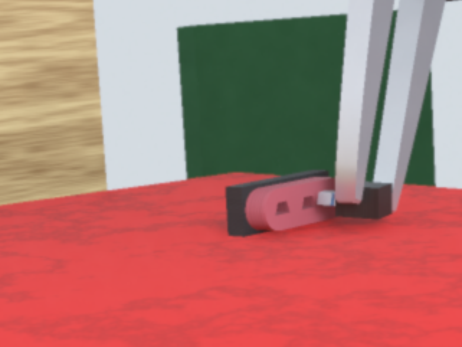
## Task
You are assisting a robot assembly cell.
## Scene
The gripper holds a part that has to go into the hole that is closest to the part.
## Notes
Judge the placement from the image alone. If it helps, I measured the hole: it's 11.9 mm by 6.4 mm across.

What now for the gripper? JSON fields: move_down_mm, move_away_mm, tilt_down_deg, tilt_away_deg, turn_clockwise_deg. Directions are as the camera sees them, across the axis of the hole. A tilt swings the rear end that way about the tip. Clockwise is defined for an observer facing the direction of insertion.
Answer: {"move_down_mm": 3.1, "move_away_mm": -3.3, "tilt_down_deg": -2, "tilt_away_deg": -12, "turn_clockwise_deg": 1}

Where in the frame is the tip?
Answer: (321, 197)

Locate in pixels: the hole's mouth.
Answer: (308, 202)

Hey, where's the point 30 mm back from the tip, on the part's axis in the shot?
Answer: (375, 200)

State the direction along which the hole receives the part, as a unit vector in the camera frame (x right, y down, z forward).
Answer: [-0.63, -0.05, 0.78]

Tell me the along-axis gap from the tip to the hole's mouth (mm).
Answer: 6 mm

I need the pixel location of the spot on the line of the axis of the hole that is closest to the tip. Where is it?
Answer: (317, 202)

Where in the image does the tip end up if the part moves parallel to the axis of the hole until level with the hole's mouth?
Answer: (312, 196)

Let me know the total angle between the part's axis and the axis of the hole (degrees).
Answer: 12 degrees
